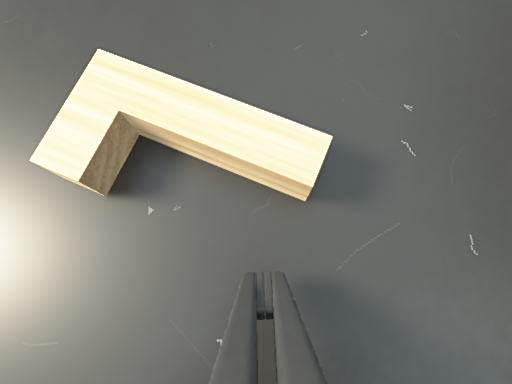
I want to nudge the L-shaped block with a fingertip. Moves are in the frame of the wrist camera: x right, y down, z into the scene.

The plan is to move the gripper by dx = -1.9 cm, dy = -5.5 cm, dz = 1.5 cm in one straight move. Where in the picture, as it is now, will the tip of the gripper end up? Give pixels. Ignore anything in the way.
(211, 114)

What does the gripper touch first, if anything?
The L-shaped block

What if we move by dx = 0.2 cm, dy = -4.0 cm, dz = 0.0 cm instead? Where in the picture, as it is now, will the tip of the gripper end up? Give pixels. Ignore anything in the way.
(269, 150)

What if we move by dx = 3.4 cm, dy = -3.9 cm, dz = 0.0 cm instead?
(370, 152)

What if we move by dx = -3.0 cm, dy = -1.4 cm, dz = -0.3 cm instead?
(166, 231)

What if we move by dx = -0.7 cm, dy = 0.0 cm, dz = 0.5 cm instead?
(243, 271)

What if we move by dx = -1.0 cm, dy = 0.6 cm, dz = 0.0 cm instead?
(232, 294)

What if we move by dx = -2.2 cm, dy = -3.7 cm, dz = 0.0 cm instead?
(195, 158)
